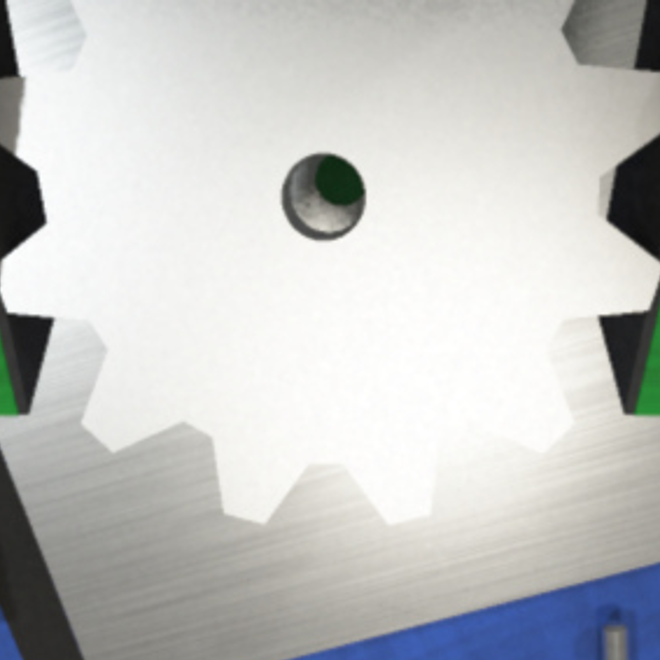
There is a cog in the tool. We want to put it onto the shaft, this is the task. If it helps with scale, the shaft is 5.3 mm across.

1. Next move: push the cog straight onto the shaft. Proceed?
Yes. It's lined up and straight, so slide it straight on.
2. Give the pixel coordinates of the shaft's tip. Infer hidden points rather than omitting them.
[341, 179]
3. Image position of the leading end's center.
[329, 191]
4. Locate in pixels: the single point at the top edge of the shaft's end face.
[341, 150]
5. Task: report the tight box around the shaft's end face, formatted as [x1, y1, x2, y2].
[315, 151, 368, 206]
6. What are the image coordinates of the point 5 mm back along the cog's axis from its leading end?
[326, 194]
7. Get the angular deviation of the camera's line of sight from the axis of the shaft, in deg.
2°
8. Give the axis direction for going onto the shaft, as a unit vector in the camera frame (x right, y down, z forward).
[0.04, -0.33, 0.94]
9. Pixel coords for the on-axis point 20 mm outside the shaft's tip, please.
[334, 186]
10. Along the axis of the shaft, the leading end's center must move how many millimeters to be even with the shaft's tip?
Can't tell exactly from nearly end-on: roughly 21 to 34 mm. A side view would settle it.
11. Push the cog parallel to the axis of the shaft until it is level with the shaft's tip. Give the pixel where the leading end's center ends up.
[341, 177]
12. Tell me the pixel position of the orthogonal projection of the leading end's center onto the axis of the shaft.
[329, 193]
